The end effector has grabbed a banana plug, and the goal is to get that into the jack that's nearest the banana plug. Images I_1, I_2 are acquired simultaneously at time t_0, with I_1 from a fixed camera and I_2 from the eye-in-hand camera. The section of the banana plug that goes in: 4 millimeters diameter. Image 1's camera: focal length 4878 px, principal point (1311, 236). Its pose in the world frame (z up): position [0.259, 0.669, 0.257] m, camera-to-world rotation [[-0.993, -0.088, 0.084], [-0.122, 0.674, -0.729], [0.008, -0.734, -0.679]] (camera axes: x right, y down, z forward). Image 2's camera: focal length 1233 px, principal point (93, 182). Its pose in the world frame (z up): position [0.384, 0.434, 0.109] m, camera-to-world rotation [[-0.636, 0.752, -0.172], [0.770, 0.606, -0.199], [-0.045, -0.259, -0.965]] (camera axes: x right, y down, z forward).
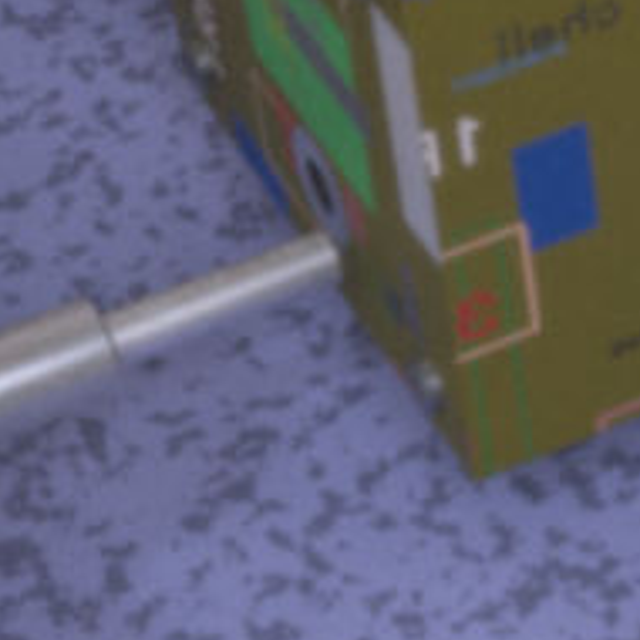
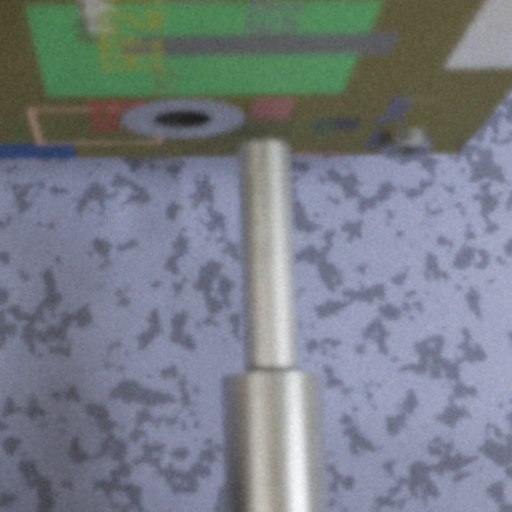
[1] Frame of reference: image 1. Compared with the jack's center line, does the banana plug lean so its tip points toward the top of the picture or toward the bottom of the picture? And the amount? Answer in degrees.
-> 0°
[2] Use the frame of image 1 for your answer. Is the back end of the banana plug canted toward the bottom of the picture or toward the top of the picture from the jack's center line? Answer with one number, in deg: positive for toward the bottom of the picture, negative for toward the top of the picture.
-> 0
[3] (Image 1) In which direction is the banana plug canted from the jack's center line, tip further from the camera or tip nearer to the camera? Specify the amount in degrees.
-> 0°
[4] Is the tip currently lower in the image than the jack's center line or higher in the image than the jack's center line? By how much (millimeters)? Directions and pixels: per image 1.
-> 5 mm lower
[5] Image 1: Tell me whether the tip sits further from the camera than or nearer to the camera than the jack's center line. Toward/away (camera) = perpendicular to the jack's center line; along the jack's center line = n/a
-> nearer
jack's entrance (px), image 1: (320, 186)
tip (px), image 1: (337, 252)
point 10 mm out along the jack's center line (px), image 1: (191, 236)
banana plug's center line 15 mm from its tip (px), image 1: (140, 329)
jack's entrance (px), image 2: (182, 118)
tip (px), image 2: (263, 140)
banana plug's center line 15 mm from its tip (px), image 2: (270, 336)
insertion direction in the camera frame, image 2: [0.00, -0.97, 0.26]
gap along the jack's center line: 2 mm
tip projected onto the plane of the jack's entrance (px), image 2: (262, 121)
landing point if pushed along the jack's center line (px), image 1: (357, 244)
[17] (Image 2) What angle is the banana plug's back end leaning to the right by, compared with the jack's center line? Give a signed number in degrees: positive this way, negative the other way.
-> 0
